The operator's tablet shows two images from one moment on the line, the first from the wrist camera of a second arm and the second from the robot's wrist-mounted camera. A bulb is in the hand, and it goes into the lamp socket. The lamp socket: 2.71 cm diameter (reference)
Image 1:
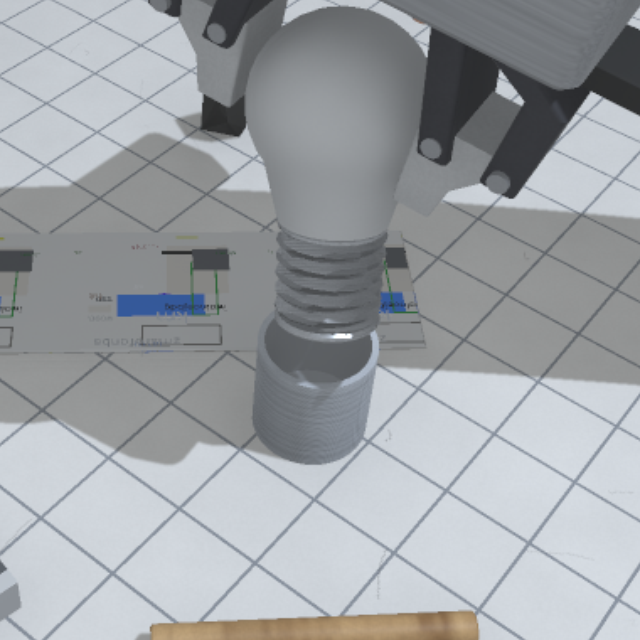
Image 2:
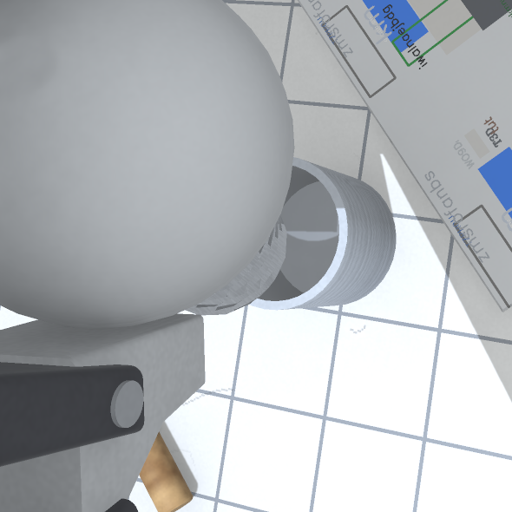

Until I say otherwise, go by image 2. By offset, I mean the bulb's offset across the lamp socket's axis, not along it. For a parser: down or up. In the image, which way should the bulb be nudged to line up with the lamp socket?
up

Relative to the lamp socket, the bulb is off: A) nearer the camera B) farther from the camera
B

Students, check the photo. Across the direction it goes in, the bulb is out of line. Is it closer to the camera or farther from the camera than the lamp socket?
Farther

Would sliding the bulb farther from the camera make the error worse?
Yes

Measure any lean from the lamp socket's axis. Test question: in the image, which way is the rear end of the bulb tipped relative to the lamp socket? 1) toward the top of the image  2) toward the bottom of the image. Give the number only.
1

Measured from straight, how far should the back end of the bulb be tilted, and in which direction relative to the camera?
16°, away from the camera
